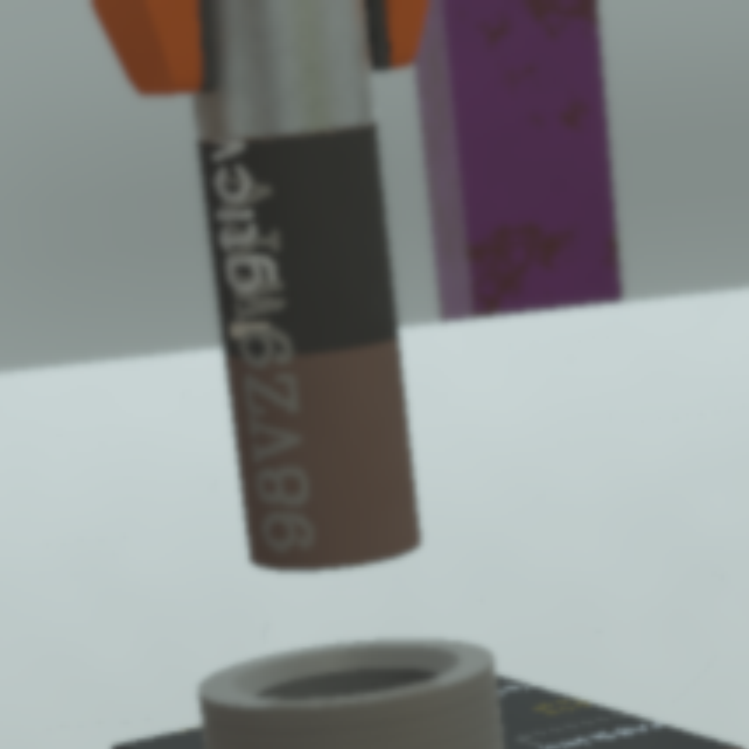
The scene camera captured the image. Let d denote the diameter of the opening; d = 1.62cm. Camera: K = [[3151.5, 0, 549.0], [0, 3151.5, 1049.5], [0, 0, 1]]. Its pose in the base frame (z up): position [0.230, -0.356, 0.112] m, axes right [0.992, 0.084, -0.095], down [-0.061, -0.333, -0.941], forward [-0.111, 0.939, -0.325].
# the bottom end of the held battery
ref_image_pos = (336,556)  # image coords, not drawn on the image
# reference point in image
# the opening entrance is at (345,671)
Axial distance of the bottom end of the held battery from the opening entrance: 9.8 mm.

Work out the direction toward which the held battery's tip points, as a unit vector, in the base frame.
[0.00, 0.00, -1.00]
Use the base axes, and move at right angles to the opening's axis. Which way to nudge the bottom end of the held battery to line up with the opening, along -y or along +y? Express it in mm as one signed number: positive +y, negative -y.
1
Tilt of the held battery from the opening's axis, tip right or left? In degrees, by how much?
0 degrees
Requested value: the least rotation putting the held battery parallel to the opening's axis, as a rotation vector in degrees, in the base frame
[0, 0, 0]
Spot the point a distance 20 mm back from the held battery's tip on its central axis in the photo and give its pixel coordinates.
(307,308)
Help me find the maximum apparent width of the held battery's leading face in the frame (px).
173
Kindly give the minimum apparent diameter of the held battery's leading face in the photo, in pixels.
30
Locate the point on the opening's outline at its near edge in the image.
(348,691)
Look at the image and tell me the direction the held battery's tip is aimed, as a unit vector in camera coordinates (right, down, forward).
[0.09, 0.94, 0.33]
